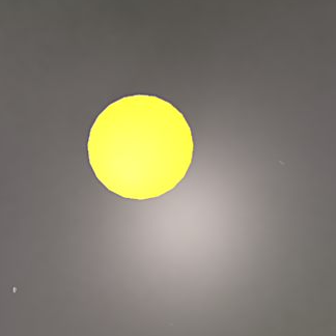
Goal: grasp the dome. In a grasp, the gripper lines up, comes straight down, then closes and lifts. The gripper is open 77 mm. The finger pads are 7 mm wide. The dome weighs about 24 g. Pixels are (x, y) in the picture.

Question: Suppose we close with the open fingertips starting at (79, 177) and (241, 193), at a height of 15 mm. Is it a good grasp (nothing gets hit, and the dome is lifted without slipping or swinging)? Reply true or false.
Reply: false
